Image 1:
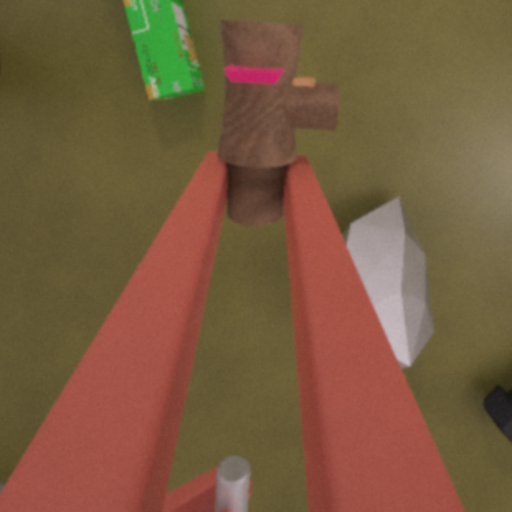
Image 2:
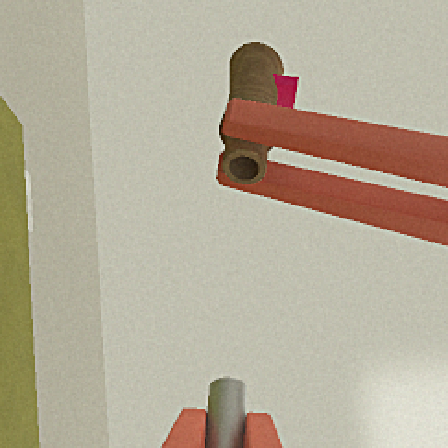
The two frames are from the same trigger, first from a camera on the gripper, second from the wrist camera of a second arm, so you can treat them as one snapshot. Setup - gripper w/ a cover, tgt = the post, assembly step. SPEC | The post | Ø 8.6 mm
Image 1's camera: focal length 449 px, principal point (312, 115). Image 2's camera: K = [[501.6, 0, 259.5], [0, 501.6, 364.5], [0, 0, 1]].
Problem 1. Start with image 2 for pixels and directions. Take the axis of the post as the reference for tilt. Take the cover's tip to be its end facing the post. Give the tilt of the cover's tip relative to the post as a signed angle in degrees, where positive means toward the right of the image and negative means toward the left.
-2°
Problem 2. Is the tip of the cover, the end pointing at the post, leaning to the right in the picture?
No
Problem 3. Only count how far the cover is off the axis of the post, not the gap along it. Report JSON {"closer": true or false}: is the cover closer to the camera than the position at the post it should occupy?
{"closer": false}
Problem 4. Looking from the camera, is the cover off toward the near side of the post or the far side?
Far side
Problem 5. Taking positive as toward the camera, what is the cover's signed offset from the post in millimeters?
-1.6 mm
